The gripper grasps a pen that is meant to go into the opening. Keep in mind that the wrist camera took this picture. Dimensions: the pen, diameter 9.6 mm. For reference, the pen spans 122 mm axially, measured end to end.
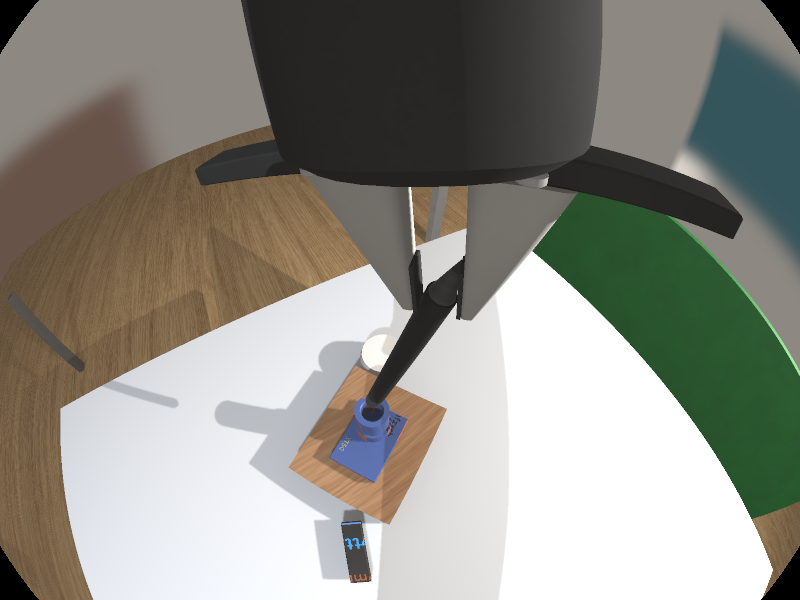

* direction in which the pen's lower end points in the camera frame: [-0.26, 0.57, 0.78]

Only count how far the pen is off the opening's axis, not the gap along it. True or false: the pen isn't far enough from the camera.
True

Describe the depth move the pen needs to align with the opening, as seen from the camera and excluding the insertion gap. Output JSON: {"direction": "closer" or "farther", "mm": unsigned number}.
{"direction": "farther", "mm": 3.4}

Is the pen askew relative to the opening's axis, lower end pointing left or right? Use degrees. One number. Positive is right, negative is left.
-11

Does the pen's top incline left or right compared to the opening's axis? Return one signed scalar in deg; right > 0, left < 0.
11
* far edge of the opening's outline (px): (371, 400)
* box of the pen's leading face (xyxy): [366, 395, 379, 407]
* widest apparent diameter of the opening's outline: 22 px
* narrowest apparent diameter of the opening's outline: 20 px
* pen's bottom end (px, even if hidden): (373, 401)

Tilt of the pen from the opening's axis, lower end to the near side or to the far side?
far side

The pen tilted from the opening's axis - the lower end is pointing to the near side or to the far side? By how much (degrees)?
far side, 5°
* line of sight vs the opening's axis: 18°
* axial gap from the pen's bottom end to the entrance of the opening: 28.6 mm
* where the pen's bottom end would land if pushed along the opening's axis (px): (374, 415)
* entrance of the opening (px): (371, 410)
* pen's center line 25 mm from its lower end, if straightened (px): (372, 384)
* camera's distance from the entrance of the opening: 20.5 cm
